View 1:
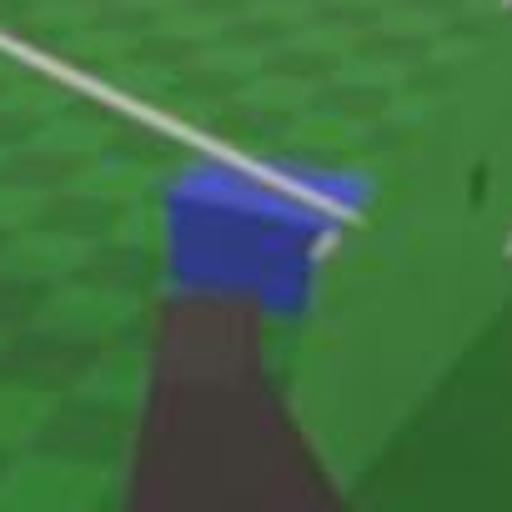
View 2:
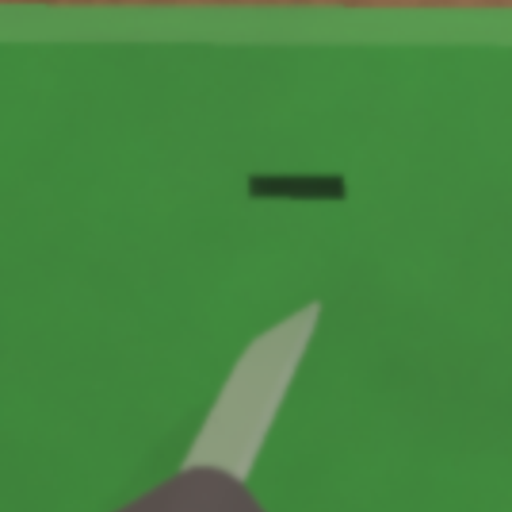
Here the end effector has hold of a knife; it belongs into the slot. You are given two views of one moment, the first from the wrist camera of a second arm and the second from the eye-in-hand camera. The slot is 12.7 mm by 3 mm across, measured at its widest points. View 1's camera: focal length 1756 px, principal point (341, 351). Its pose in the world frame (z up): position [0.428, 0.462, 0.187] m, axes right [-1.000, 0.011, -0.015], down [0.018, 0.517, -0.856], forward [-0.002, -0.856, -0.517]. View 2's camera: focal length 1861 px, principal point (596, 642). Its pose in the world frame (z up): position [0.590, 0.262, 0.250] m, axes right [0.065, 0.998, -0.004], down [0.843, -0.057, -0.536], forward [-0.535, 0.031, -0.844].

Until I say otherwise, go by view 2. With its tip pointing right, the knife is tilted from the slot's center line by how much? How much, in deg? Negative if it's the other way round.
+1
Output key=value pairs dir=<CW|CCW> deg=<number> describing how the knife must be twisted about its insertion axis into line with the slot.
dir=CW deg=32
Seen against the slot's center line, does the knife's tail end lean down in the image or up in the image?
down
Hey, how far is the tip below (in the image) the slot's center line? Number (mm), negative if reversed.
+15.3
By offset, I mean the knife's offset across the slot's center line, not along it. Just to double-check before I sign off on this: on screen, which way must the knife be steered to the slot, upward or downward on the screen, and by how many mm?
Upward, 15.3 mm
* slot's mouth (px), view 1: (477, 186)
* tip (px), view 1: (357, 224)
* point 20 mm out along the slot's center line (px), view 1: (362, 112)
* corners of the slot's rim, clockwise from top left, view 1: (483, 160), (483, 198), (471, 214), (471, 175)
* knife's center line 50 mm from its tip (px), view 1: (44, 68)
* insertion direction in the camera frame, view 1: [0.83, 0.50, 0.24]
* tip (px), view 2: (286, 323)
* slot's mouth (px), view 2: (296, 187)
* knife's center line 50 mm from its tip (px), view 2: (205, 486)
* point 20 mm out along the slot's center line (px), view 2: (269, 215)
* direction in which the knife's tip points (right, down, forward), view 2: [0.03, -0.49, 0.87]
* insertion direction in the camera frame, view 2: [0.02, -0.39, 0.92]
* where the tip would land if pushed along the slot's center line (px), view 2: (299, 304)
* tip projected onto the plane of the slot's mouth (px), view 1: (416, 261)
